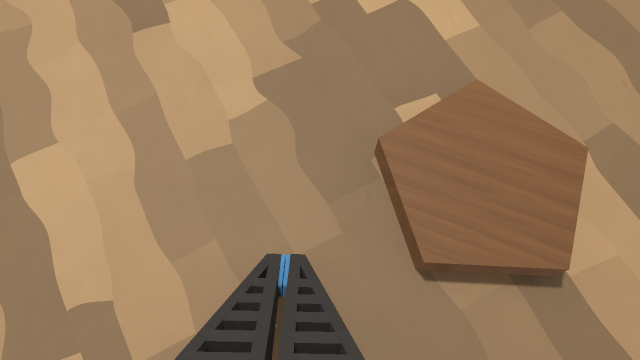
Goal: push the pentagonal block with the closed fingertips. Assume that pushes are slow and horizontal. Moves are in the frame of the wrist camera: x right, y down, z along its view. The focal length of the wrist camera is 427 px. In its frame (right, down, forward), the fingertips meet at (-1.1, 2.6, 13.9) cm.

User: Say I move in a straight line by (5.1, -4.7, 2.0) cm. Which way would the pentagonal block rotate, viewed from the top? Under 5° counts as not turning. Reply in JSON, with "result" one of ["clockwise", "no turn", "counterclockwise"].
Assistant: {"result": "clockwise"}

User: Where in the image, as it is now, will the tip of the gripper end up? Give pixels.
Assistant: (427, 123)
